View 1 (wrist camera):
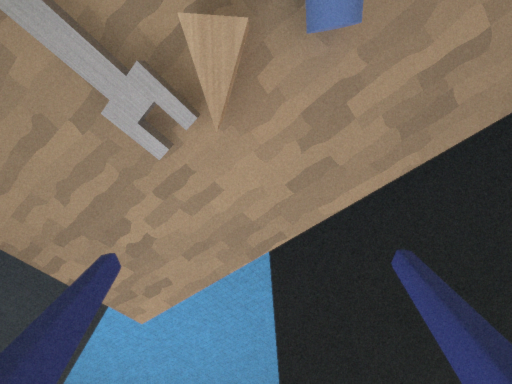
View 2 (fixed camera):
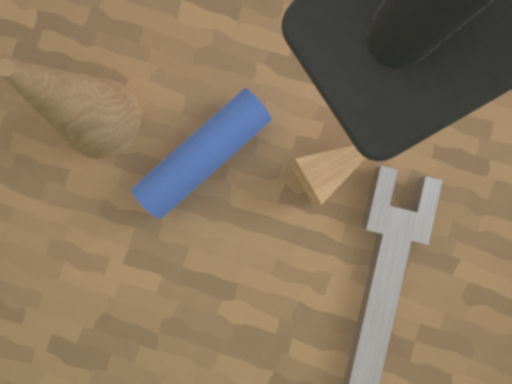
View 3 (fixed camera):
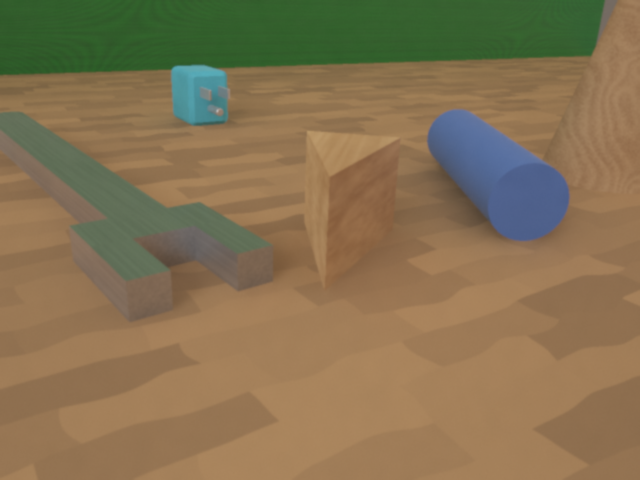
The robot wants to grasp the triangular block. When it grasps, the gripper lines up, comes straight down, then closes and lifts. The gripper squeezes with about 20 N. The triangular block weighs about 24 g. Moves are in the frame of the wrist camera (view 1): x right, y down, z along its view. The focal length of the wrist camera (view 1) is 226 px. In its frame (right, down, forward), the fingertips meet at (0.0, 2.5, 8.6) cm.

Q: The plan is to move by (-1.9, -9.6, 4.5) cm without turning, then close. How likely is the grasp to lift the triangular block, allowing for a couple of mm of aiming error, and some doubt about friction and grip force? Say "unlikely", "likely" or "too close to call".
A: likely
